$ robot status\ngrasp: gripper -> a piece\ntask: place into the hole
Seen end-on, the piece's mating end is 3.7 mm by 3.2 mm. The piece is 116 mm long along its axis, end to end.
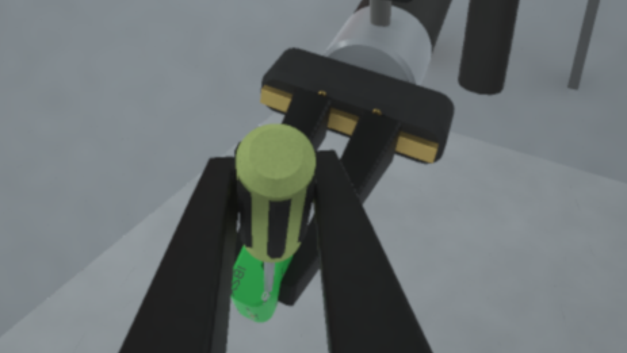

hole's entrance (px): [266, 264]
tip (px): [268, 288]
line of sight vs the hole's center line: 17°
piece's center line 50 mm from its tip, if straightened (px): [256, 245]
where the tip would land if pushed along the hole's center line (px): [268, 289]

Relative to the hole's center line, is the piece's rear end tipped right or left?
right

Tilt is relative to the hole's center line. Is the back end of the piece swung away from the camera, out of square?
No

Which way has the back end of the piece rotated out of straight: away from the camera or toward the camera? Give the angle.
Toward the camera, 2°

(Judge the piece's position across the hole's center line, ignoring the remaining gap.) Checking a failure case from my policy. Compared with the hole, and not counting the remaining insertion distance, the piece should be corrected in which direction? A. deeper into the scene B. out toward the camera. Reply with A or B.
A

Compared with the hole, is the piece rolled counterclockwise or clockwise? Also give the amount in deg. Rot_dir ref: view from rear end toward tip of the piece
Can't tell exactly from this view: probably between 15° counterclockwise and 50° counterclockwise. A closer look or another angle would help.
